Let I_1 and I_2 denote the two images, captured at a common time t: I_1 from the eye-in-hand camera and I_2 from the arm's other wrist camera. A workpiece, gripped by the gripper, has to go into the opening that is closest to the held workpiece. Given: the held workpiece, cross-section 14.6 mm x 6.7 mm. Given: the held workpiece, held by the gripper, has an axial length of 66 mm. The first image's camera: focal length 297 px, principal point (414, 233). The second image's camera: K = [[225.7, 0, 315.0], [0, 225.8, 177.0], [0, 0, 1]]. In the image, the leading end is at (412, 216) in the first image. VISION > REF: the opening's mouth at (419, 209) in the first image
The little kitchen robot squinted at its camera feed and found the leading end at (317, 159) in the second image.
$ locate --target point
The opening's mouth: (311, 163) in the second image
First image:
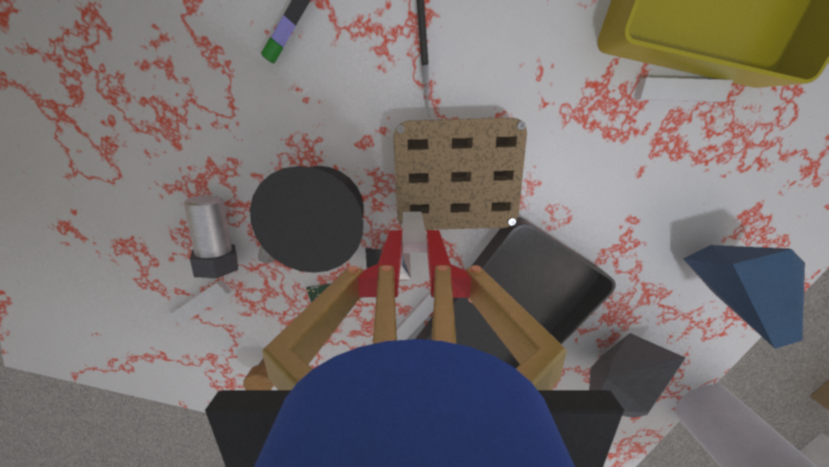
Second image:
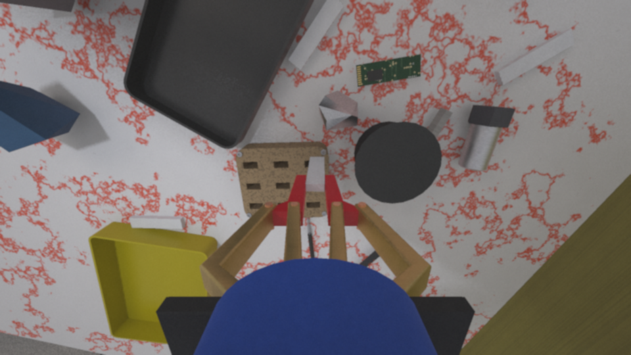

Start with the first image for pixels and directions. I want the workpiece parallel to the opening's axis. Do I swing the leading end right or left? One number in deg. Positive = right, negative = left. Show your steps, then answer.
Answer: Leading end at (412, 216)
50 mm back along its center line: (414, 238)
If it were straight, that would be at (412, 240)
The difference has a component of 1.9 px right
At about 1.57 px/mm, that's 1.9 / 1.57 = 1.2 mm
Its rear end leans asin(1.2 / 50) = 1° that way, so its leading end points left
Answer: 1
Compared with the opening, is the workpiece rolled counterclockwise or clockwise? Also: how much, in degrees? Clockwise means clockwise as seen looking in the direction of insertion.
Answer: clockwise, 2°
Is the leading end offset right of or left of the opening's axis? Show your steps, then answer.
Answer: Leading end at (412, 216), opening at (419, 209)
Gap along the axis ≈ 1.9 mm
Pushed straight in, it lands at (412, 215)
Its miss has a component of 7.5 px left
Scale that way ≈ 1.25 px/mm
Offset = 7.5 / 1.25 = 6.0 mm
Answer: left
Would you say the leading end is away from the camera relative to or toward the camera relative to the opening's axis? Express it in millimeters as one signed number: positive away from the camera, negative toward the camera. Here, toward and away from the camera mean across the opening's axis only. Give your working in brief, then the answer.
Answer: The first image: leading end at (412, 216), opening at (419, 209)
The second image: leading end at (317, 159), opening at (311, 163)
Let g be the gap along the axis, d the offset away from the first image's camera, and s the offset to the right in the first image
s ≈ -6.0 mm
In the first image it looks 5.0 mm out along the axis: 0.28 g + 0.96 d + 0.04 s = 5.0
In the second image it looks -4.7 mm out along the axis: 0.32 g - 0.94 d + 0.12 s = -4.7
Solving: g = 1.9 mm, d = 4.9 mm
Answer: 4.9
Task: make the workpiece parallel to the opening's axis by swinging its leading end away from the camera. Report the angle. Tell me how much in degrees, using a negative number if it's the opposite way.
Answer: -1
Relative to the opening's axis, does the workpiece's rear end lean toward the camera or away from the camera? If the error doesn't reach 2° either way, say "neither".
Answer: neither
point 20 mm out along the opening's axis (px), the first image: (420, 216)
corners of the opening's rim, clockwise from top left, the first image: (409, 204), (429, 204), (429, 213), (409, 213)
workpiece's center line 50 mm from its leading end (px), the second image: (315, 179)
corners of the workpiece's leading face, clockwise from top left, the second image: (310, 156), (324, 156), (324, 162), (310, 162)
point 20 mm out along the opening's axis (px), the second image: (311, 170)
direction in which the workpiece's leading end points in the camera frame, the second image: [0.03, -0.40, 0.92]
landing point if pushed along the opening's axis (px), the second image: (317, 159)
